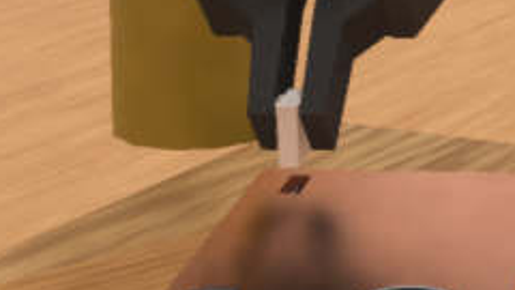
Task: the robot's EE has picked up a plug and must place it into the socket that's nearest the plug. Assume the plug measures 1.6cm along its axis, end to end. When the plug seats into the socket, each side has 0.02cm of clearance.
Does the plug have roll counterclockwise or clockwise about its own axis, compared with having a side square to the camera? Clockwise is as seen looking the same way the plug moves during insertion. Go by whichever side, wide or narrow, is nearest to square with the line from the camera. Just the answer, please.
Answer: Clockwise

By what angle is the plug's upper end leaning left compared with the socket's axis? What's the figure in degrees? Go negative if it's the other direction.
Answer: 0

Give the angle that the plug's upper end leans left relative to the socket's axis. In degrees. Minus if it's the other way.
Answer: 0

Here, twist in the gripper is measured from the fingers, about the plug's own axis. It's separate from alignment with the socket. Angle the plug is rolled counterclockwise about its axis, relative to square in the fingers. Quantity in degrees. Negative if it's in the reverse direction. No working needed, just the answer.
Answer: 0

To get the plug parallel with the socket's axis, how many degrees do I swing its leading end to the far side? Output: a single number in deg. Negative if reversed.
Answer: 0

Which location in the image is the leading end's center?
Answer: [294, 159]

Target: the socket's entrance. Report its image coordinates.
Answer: [295, 184]

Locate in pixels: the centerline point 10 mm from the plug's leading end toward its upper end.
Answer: [294, 120]

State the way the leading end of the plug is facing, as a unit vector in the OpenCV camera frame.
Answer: [0.00, 0.99, 0.14]

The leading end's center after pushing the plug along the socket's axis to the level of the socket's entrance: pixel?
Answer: [295, 184]

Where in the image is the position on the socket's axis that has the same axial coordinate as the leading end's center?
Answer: [294, 159]

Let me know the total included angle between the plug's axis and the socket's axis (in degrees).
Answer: 1

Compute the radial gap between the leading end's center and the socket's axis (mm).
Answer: 0.0
